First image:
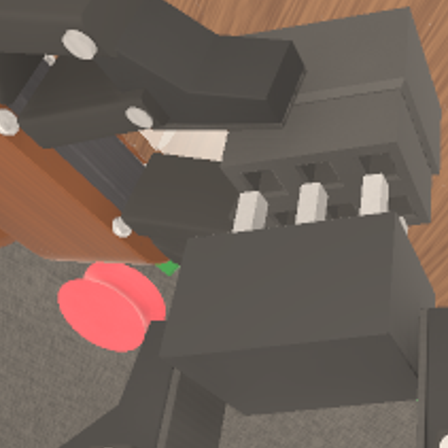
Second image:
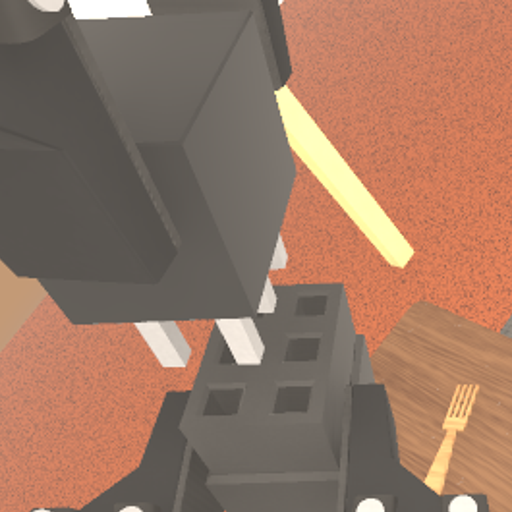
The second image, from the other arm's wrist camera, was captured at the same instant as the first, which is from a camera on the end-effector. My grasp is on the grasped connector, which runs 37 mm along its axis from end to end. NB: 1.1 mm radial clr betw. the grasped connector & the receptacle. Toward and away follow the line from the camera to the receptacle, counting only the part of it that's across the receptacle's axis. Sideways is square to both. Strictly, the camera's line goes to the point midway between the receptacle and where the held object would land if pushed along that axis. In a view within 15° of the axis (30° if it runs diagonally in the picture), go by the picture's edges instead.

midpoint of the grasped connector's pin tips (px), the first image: (328, 211)
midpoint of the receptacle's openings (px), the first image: (332, 197)
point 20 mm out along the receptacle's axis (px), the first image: (322, 276)
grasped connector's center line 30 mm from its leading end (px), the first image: (311, 345)
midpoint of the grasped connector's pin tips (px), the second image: (230, 307)
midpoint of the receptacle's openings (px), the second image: (269, 347)
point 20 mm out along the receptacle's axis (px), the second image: (229, 254)
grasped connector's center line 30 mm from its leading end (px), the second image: (146, 127)
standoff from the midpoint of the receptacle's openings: 8.1 mm
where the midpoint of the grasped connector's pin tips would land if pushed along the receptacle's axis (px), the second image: (246, 341)
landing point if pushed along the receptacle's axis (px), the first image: (331, 180)
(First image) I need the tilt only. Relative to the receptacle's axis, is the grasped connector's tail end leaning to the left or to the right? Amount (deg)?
0.0 degrees
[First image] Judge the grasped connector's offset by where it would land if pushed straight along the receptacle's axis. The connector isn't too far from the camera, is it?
No, it isn't.
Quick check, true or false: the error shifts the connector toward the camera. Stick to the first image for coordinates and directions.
True
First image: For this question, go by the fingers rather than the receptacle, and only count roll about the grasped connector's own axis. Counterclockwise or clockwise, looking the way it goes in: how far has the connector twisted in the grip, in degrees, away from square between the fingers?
counterclockwise, 6.9 degrees
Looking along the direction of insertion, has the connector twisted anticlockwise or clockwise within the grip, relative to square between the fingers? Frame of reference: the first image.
anticlockwise
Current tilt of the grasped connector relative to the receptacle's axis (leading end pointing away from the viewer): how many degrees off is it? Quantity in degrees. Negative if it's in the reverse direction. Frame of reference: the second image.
0.0
